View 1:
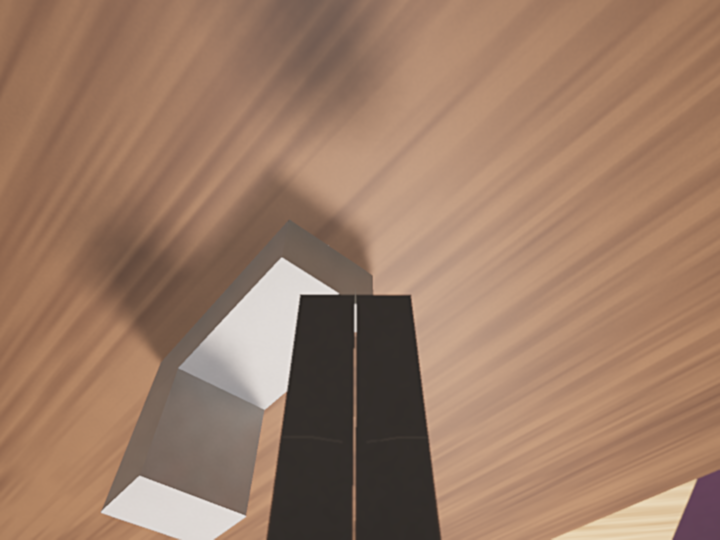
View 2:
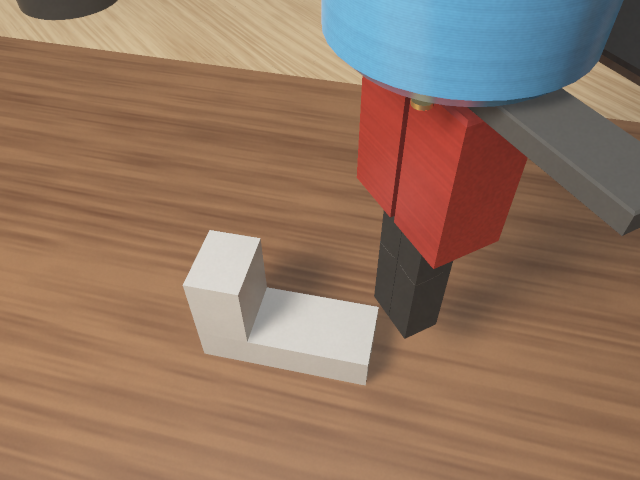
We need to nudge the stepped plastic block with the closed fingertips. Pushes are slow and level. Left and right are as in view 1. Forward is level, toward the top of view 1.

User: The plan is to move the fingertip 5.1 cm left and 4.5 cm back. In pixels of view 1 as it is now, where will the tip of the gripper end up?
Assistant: [161, 445]

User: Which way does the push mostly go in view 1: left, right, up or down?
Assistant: left

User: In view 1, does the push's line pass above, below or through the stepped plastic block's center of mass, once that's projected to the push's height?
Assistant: Above it

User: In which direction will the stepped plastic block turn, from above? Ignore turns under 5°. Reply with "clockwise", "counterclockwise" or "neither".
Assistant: counterclockwise
